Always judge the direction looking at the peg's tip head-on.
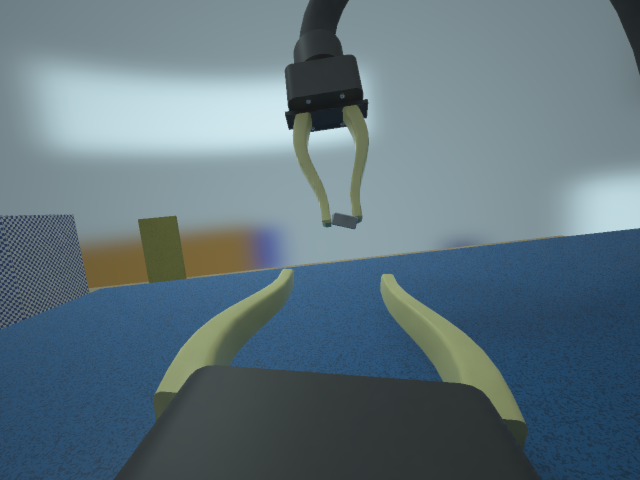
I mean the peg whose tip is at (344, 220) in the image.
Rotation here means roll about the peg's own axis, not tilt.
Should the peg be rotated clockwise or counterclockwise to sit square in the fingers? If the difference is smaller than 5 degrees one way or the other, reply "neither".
Counterclockwise
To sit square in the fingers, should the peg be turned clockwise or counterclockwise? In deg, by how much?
Counterclockwise, 20 degrees
